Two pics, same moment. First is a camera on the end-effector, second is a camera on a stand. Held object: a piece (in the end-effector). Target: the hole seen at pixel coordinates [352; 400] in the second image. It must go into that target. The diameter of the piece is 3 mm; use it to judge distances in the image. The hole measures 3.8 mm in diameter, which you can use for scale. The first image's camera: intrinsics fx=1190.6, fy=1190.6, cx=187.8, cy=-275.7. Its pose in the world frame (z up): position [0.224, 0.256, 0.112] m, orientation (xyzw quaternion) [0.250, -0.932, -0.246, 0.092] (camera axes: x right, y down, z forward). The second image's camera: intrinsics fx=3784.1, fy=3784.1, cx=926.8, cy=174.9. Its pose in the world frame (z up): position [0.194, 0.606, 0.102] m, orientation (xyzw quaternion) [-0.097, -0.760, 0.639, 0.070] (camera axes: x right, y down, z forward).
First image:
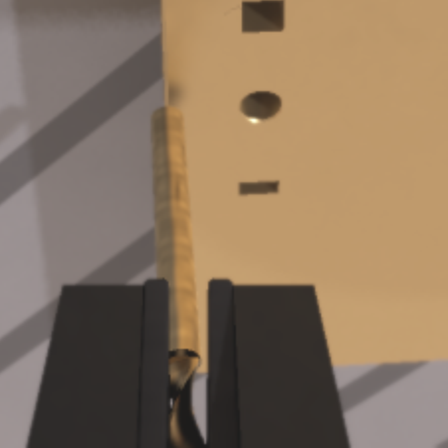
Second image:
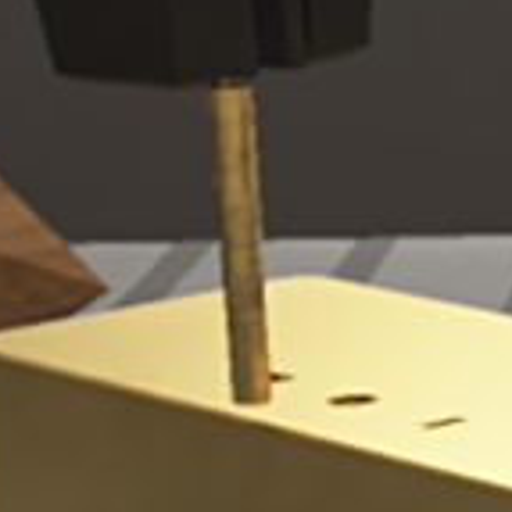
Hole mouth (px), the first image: [260, 106]
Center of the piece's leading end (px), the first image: [167, 116]
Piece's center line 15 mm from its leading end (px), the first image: [174, 259]
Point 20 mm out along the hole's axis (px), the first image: [287, 309]
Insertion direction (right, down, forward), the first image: [-0.05, -0.50, 0.86]
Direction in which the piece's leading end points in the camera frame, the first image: [-0.06, -0.46, 0.89]
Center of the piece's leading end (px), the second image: [252, 404]
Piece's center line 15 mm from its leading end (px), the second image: [237, 204]
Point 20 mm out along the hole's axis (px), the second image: [340, 139]
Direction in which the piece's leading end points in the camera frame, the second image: [0.05, 0.99, 0.13]
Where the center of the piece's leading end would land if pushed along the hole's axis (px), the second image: [253, 419]
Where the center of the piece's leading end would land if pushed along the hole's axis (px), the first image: [166, 106]
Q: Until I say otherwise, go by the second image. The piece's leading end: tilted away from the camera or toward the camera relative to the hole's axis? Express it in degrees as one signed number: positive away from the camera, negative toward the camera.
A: -3
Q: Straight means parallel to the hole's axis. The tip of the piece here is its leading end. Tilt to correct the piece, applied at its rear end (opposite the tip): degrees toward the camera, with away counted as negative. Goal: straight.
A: 3°
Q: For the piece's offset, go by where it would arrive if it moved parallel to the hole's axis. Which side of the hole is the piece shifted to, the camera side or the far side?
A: The camera side, 4.5 mm.
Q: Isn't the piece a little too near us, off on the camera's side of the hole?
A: Yes
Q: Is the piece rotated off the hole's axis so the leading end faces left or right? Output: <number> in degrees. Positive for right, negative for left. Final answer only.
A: 1
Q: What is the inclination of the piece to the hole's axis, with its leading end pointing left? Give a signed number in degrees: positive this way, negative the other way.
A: -1
